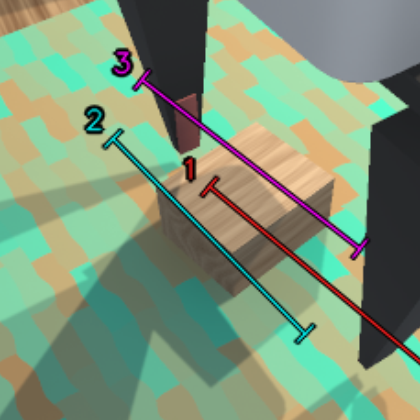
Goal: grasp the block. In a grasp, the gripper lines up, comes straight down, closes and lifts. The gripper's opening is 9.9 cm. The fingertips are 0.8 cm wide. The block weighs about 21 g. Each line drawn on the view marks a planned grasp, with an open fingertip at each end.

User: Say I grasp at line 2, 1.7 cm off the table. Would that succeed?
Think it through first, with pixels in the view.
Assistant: Open fingertips: [112, 138] and [305, 333]
Way in: clear.
The fingers overlap it by 0.6 cm from their tips.
Width at the pads: 3.5 cm
Once gripped, the pads press on it head-on.
Weight: about 21 g
Center of mass: [245, 206], 2.0 cm horizontally from the middle of where it's gripped
The pads can hold that.
Answer: Yes.
